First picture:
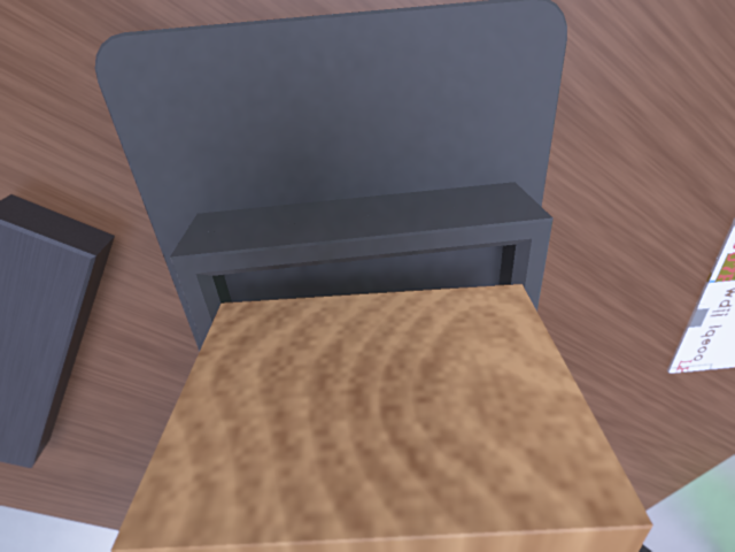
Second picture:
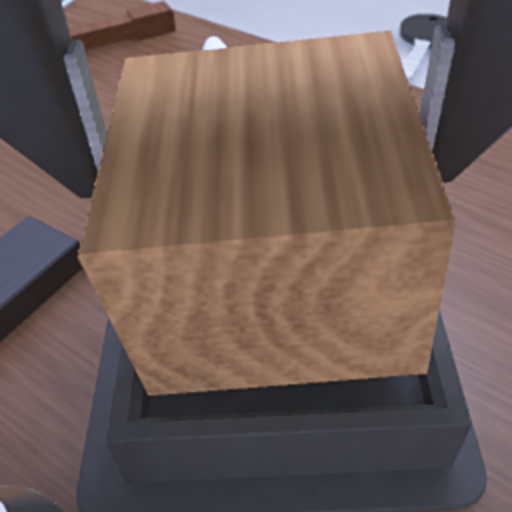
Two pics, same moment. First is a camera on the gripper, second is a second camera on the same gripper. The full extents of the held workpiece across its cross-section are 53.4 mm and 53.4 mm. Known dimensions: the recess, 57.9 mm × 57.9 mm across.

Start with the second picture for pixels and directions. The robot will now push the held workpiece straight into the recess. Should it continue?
Not yet. Tilt the held workpiece's back end 3.9° right, pivoting on its leading end. Then push it straight in.

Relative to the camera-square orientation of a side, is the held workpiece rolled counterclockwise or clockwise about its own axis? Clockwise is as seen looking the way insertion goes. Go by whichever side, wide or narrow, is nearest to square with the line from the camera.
Clockwise

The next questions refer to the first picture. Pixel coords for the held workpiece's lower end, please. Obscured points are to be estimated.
[378, 395]

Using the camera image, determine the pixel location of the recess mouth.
[376, 377]

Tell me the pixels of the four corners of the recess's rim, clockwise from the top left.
[209, 281], [520, 249], [494, 445], [270, 471]

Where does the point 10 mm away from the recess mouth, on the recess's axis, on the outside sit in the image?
[380, 413]

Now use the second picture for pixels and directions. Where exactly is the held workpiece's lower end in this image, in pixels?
[280, 277]

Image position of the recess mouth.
[280, 291]

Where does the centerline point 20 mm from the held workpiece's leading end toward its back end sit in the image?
[271, 213]

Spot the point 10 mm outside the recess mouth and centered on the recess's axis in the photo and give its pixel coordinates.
[279, 261]

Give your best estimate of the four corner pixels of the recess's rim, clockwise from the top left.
[163, 210], [386, 200], [435, 399], [138, 413]

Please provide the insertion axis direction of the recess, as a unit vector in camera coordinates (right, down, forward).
[0.03, 0.68, 0.73]

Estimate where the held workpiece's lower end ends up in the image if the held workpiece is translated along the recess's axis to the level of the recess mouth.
[280, 292]

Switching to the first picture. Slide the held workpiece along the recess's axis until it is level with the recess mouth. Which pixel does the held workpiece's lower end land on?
[376, 378]

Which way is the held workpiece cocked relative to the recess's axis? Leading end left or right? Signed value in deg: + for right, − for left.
4.0

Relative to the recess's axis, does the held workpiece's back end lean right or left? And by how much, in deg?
4.0° left
